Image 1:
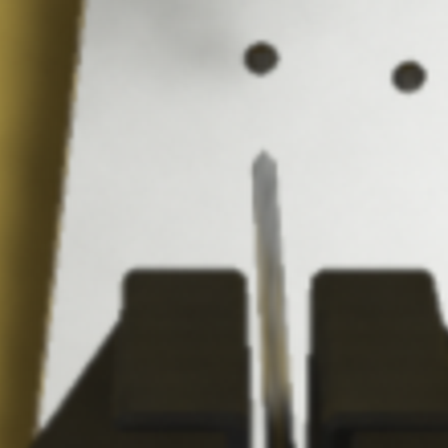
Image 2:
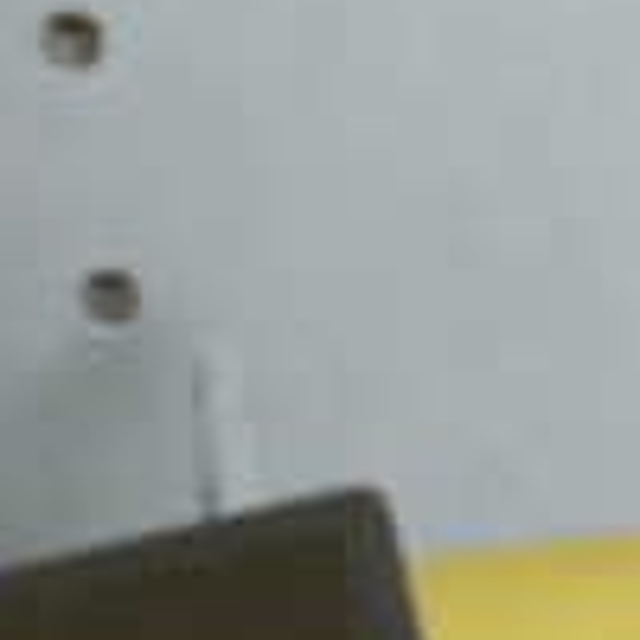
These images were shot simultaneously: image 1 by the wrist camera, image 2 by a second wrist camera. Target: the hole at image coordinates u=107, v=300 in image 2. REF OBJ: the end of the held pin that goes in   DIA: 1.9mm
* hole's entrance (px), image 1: [261, 58]
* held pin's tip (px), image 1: [263, 150]
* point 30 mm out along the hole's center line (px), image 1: [274, 244]
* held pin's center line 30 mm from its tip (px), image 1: [275, 359]
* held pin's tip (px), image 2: [217, 338]
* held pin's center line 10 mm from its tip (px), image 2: [224, 451]
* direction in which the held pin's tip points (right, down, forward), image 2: [0.00, -0.53, 0.85]
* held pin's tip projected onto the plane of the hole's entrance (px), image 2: [213, 273]
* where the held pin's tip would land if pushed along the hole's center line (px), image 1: [260, 114]
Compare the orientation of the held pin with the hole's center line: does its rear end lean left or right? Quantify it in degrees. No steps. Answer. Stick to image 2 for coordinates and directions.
right, 0.2°
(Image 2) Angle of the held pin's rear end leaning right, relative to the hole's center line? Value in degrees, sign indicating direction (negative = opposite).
0.2
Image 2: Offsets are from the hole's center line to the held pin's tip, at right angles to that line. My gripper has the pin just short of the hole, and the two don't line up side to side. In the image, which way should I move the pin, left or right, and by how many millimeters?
Left, 4 mm
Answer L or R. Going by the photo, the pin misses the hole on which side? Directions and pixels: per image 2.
R
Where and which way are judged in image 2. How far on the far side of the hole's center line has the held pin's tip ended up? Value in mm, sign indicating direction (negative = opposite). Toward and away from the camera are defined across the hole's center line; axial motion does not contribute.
-1
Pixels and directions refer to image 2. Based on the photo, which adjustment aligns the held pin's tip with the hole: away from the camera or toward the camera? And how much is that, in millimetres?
away, 1 mm
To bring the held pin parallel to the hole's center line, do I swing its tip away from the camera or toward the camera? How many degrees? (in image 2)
away, 0.2°
